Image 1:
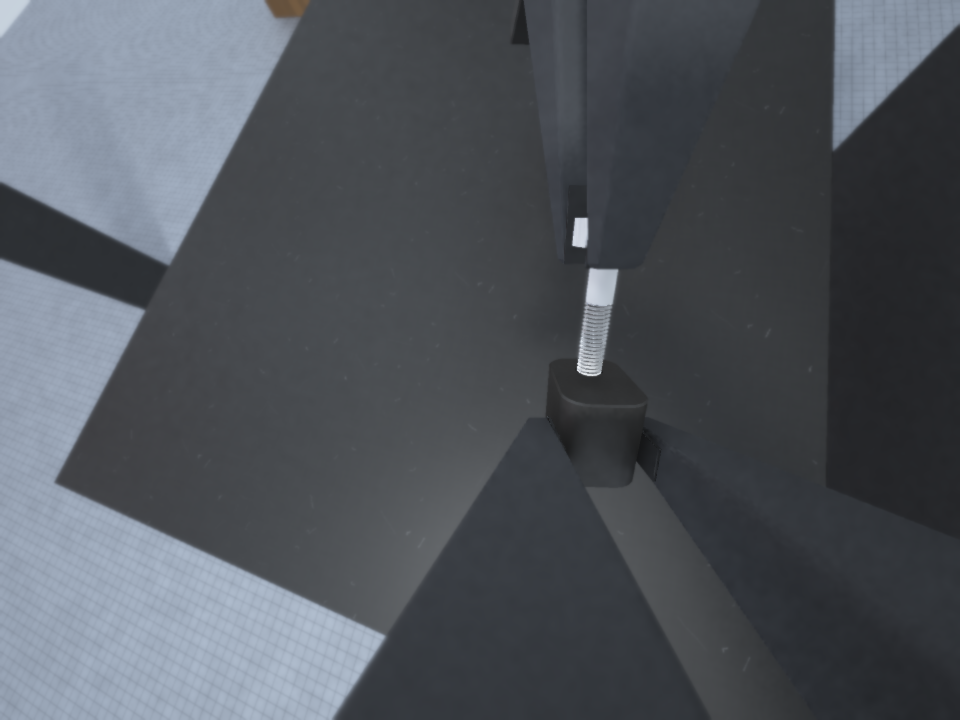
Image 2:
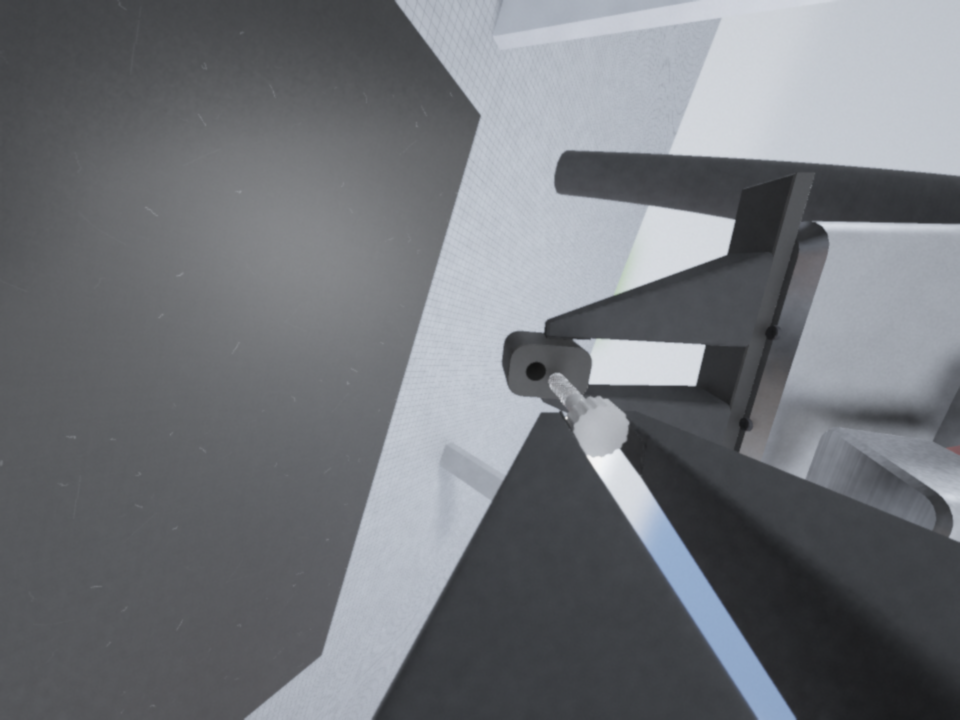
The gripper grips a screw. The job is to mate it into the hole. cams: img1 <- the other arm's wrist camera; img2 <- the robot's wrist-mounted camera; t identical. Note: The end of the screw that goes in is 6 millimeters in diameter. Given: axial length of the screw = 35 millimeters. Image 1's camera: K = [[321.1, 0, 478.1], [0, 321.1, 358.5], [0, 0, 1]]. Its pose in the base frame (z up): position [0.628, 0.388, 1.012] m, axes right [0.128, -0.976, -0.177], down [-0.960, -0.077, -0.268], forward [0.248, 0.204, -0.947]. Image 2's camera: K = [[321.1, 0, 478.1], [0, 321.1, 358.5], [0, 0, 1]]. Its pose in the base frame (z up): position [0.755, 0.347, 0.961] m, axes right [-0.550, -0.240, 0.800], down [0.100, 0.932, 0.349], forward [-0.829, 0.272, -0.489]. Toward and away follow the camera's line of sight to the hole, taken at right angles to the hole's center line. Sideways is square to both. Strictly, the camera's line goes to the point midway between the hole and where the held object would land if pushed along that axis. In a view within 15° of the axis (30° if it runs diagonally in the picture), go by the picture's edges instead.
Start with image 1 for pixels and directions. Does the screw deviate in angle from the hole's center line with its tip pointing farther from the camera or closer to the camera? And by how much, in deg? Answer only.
farther, 3°
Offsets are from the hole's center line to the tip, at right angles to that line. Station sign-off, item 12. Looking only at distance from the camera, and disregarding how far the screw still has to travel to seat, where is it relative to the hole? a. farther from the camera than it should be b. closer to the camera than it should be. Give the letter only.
b
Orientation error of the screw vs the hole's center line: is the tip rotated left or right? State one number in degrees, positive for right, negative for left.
-1
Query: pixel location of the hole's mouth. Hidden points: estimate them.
(588, 370)
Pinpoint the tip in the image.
(588, 371)
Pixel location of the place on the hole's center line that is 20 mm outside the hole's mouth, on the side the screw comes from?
(597, 296)
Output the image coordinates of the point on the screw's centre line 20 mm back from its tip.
(600, 291)
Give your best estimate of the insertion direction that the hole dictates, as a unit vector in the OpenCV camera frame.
[0.01, 0.94, 0.35]
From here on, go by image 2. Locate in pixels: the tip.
(556, 380)
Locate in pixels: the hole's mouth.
(535, 371)
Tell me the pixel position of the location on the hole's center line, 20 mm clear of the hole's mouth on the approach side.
(548, 394)
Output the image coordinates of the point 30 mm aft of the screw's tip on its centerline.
(592, 422)
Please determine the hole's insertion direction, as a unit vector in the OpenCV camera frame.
[-0.02, -0.30, 0.96]
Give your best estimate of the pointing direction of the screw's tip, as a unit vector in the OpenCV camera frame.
[-0.08, -0.29, 0.95]
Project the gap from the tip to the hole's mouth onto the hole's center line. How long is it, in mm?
2.7 mm
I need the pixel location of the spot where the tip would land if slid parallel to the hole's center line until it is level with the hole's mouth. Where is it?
(554, 378)
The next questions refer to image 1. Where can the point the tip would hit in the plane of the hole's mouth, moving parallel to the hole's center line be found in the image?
(587, 380)
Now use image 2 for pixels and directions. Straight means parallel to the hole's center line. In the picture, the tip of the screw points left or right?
left
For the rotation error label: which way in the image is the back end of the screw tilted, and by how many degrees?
Right, 3°
